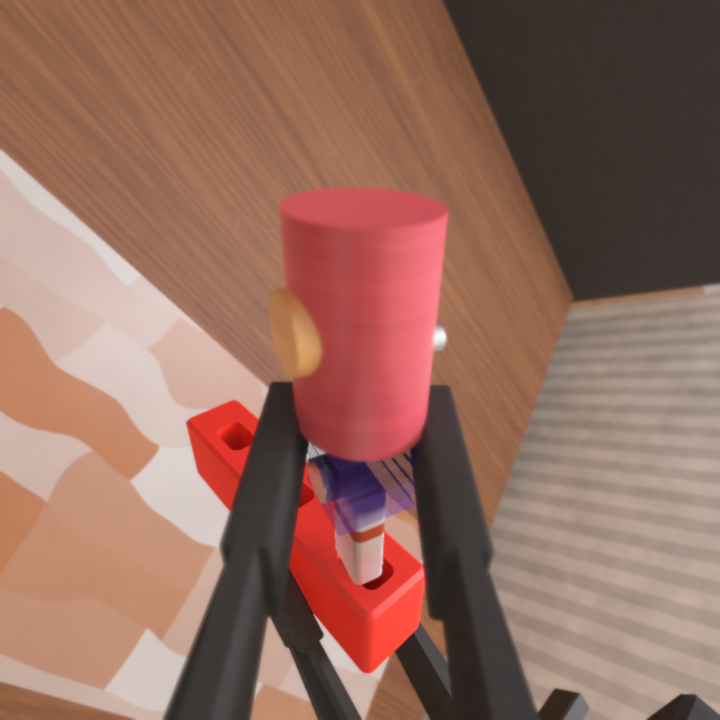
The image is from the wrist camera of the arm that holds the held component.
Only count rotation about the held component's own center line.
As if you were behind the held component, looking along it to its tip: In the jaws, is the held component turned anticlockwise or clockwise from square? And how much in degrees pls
Anticlockwise, 27.2°
